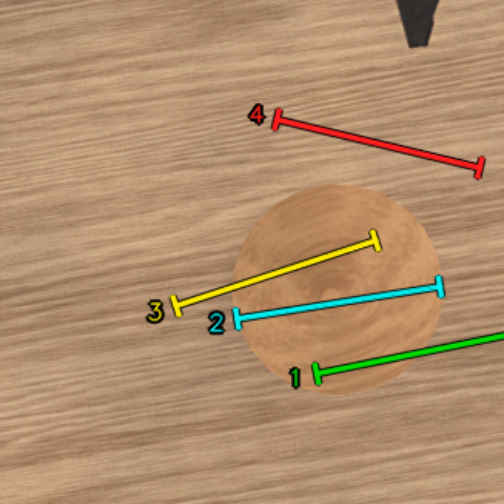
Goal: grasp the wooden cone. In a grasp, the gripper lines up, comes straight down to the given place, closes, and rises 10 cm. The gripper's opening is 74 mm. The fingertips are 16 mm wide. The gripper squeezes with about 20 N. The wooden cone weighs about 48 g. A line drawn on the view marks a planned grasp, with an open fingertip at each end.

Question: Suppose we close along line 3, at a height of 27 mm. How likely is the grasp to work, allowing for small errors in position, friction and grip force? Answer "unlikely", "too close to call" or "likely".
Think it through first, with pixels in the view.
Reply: Open fingertips: [176, 305] and [375, 240]
Way in: clear.
The fingers overlap it by 12 mm from their tips.
They meet a corner or a slope.
That's too steep for friction to hold.
Answer: unlikely
